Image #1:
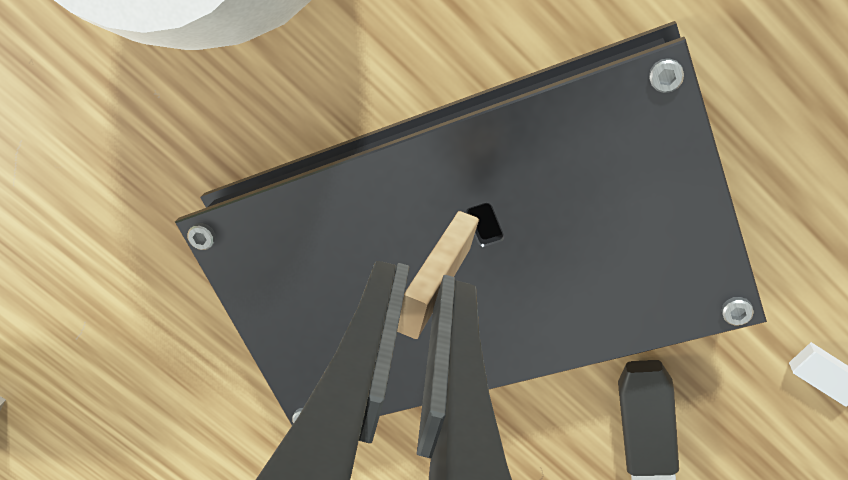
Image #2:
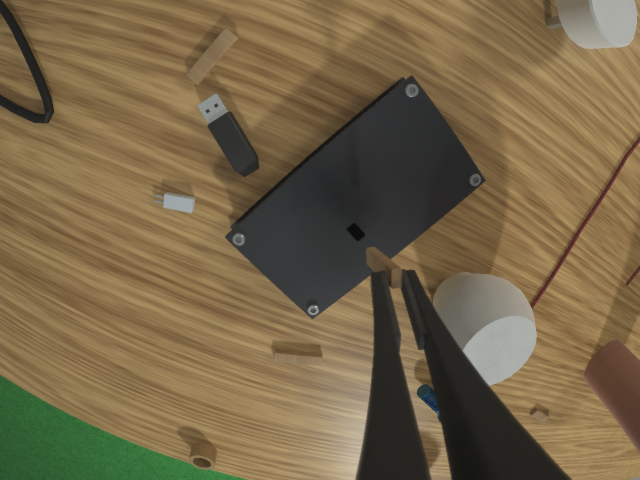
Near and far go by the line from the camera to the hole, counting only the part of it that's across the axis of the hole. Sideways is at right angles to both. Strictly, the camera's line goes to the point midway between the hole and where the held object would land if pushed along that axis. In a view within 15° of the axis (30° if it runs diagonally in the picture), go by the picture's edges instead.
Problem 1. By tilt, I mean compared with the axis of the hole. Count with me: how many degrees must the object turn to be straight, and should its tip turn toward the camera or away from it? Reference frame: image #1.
6 degrees, away from the camera.
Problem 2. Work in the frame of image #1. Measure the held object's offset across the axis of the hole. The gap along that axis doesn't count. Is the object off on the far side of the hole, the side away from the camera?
No
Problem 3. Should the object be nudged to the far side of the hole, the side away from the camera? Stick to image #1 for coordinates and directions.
Yes
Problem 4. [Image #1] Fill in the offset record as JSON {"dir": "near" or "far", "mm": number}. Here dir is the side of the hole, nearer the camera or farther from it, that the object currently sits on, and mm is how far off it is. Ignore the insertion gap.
{"dir": "near", "mm": 5.9}
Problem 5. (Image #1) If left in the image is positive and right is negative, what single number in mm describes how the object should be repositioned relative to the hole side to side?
-4.2 mm
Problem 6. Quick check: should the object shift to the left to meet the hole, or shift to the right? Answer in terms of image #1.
It should shift to the right.
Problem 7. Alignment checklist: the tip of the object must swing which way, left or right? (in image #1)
left
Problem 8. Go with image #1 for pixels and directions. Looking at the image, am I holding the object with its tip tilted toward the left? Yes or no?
No
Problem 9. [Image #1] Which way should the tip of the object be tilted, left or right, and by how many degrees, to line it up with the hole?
Left, 9 degrees
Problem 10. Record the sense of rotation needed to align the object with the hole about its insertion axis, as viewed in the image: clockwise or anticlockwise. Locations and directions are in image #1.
anticlockwise
